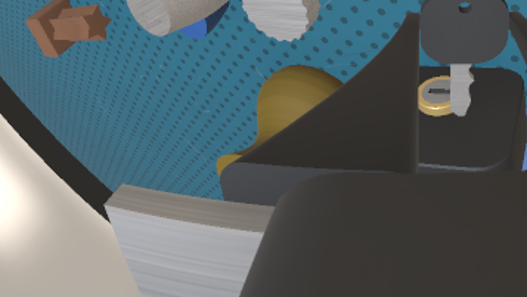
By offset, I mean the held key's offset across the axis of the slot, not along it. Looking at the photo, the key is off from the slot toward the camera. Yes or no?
Yes

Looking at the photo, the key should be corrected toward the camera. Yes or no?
No

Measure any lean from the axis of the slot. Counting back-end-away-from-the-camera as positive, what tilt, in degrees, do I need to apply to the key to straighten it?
4.0 degrees

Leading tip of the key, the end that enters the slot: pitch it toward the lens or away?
Toward the lens

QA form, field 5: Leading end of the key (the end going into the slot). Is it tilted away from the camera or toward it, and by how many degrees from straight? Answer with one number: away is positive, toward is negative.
4.0°

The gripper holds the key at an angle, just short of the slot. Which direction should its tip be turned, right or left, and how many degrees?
Right, 8.6 degrees

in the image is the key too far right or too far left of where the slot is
too far right

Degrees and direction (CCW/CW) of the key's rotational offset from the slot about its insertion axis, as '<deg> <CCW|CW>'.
15.6 CCW
